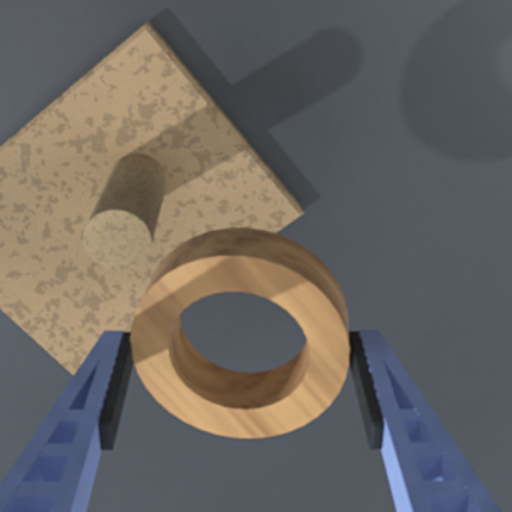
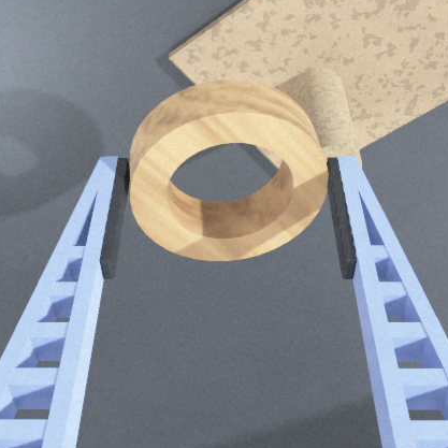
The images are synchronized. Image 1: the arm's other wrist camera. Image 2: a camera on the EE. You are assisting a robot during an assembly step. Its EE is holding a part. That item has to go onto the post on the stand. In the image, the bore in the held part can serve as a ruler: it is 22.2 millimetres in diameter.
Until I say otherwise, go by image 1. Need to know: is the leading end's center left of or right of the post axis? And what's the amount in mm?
23.4 mm right
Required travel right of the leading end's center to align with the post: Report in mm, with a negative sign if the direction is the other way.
-23.4
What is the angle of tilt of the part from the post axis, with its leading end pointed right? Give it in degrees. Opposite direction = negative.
7
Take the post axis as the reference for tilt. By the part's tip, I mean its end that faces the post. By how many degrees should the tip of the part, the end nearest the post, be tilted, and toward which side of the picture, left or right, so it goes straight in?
7° to the left
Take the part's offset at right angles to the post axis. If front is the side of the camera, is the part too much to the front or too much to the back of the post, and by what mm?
Too much to the back, 6.4 mm.
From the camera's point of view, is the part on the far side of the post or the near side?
The far side
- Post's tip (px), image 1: (117, 241)
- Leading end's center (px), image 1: (245, 318)
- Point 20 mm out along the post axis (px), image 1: (96, 301)
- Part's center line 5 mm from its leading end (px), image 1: (241, 335)
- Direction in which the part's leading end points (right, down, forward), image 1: [0.11, -0.43, 0.89]
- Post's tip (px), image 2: (332, 168)
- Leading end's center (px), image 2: (223, 157)
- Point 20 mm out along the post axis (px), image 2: (346, 241)
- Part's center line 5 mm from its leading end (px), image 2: (227, 175)
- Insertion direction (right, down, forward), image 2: [0.01, -0.62, 0.78]
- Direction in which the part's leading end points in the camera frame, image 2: [-0.11, -0.61, 0.78]
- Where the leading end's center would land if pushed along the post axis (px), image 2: (224, 128)
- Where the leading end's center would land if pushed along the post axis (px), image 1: (244, 292)
